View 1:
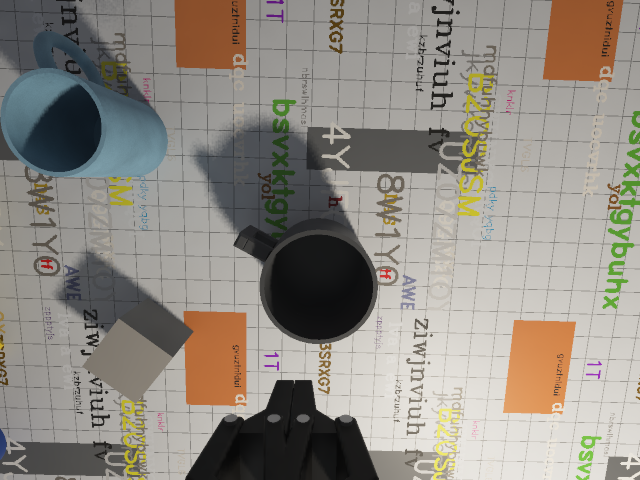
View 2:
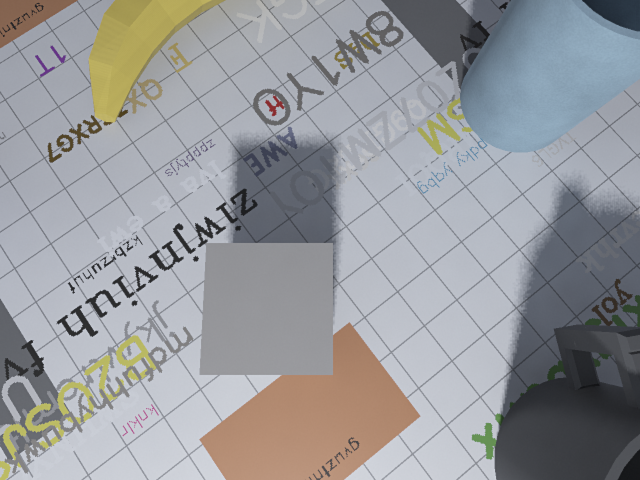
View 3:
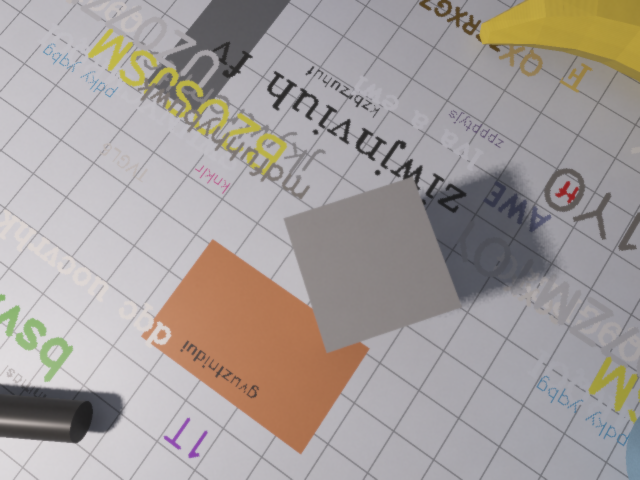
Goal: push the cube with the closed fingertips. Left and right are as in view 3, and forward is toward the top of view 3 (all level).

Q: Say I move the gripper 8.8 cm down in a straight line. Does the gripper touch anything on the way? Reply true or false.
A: false
